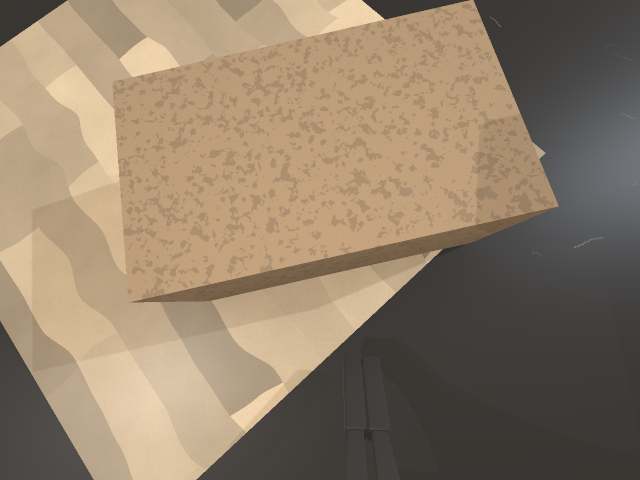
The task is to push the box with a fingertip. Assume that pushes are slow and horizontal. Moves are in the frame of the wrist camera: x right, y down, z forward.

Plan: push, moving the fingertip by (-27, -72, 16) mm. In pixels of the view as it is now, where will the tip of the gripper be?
(294, 185)

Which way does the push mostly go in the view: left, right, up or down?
up

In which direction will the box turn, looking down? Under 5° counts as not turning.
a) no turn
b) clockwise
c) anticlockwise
b
